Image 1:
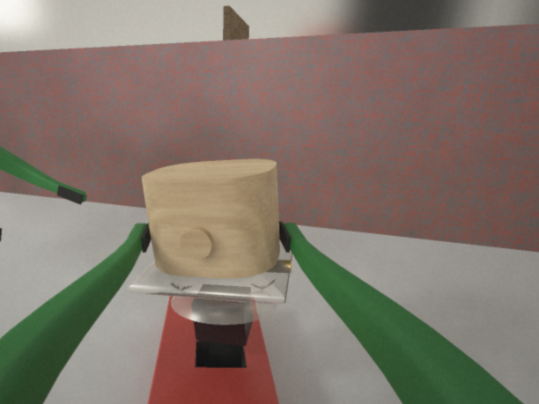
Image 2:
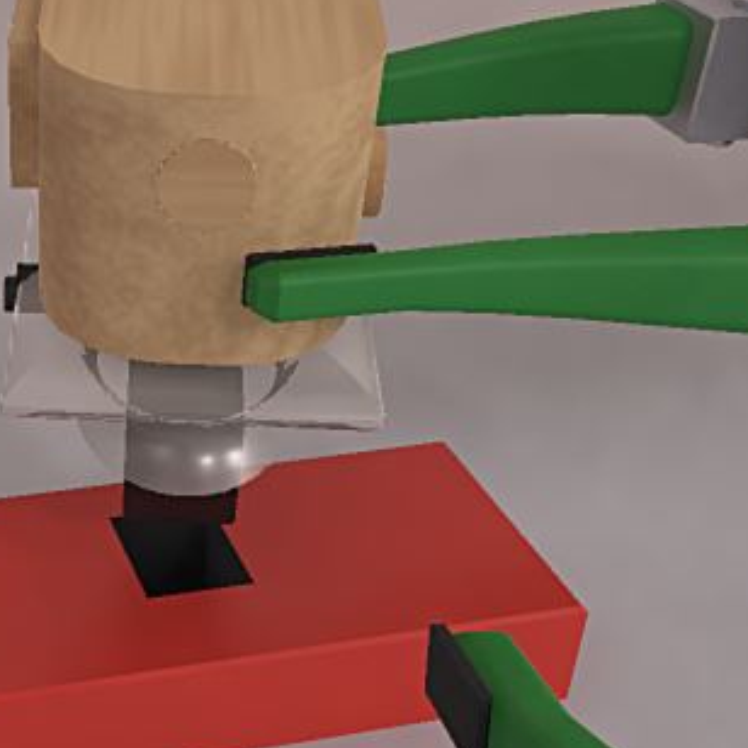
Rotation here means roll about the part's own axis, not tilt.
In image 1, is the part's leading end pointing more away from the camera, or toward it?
Away
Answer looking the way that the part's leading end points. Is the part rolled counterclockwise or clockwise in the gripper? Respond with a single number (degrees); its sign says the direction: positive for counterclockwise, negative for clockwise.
-17
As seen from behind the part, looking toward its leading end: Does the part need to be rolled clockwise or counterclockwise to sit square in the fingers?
Counterclockwise
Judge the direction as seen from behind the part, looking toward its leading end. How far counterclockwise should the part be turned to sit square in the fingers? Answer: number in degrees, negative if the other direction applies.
17
